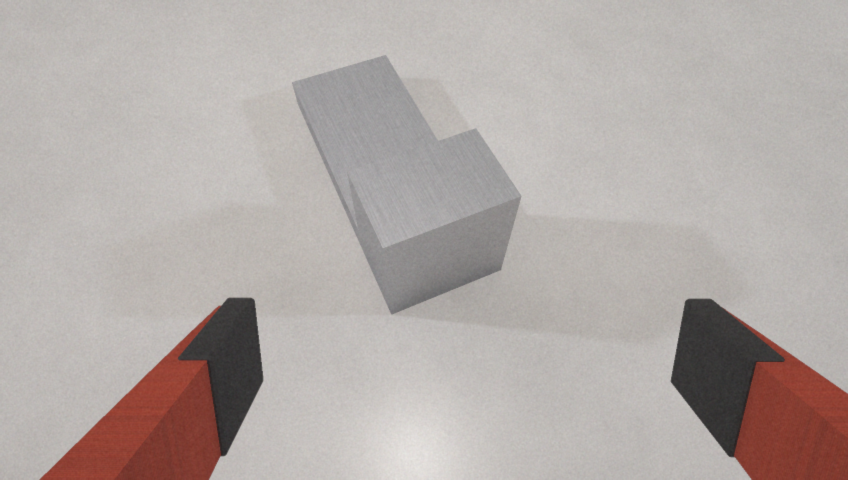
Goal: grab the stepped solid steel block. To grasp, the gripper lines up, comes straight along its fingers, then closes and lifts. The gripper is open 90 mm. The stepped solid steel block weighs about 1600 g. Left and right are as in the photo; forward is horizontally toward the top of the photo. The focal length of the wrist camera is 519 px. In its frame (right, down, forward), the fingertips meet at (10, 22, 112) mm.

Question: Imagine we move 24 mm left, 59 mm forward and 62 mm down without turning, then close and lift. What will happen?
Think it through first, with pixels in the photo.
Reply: Open fingertips: (265, 248) and (504, 248)
Their height above the table: 44 mm
Way in: clear.
The fingers overlap it by 15 mm from their tips.
They meet a corner or a slope.
That's too steep for friction to hold.
Answer: It slips out as the fingers close.
